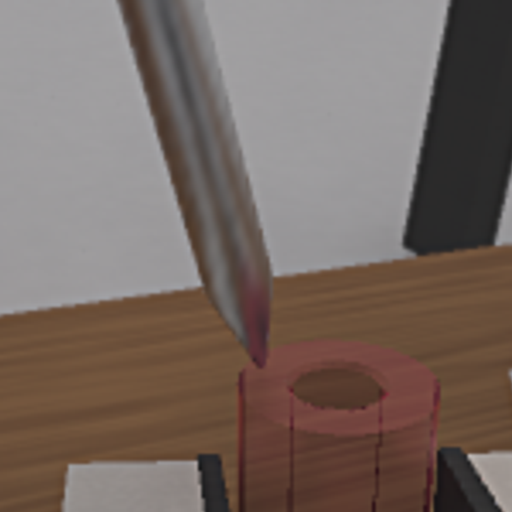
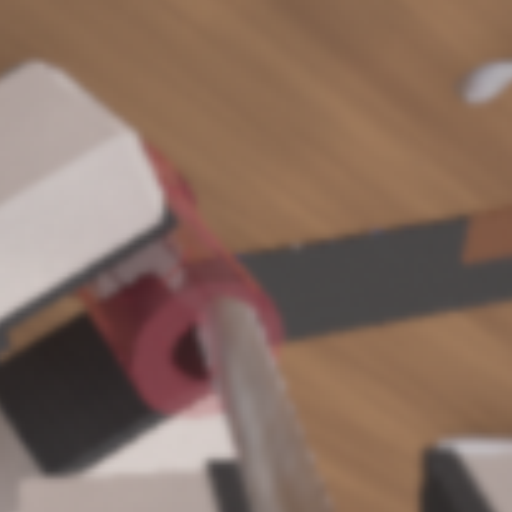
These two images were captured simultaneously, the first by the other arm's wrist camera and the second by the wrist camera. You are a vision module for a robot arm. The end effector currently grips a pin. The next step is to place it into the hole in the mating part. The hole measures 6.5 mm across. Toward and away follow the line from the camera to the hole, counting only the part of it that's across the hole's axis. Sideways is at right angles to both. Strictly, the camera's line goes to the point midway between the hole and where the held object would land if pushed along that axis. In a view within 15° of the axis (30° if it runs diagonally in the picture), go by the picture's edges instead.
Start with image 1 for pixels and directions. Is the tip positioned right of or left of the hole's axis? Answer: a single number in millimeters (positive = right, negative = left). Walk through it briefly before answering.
Tip at (261, 365), hole at (337, 383)
Gap along the axis ≈ 0.3 mm
Pushed straight in, it lands at (261, 368)
Its miss has a component of 76.2 px left
Scale that way ≈ 13.79 px/mm
Offset = 76.2 / 13.79 = 5.5 mm
So: -5.5

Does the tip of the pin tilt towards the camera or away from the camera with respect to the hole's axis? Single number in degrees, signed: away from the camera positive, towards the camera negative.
12

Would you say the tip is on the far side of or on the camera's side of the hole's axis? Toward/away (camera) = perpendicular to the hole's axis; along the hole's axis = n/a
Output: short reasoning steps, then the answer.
Image 1: tip at (261, 365), hole at (337, 383)
Image 2: tip at (217, 296), hole at (208, 351)
Let g be the gap along the axis, d the offset away from image 1's camera, and s the offset to the right in image 1
s ≈ -5.5 mm
In image 1 it looks 1.1 mm out along the axis: 0.88 g + 0.47 d + 0.02 s = 1.1
In image 2 it looks 3.6 mm across the axis (right is positive): 0.95 d - 0.3 s = 3.6
Solving: g = 0.3 mm, d = 2.1 mm
So: far side
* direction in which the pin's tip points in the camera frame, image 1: [0.29, 0.78, 0.55]
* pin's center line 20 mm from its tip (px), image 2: (249, 387)
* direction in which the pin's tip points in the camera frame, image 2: [0.02, -0.34, 0.94]
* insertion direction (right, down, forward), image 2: [-0.24, -0.45, 0.86]
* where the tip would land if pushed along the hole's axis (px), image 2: (216, 294)

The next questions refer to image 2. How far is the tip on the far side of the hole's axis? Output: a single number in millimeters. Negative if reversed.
-4.6

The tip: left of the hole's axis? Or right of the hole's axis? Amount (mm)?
3.7 mm right

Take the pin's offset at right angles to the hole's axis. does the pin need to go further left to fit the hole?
yes

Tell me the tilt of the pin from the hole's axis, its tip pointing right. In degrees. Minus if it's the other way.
7

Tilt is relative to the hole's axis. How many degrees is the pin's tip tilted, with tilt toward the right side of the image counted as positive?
7°
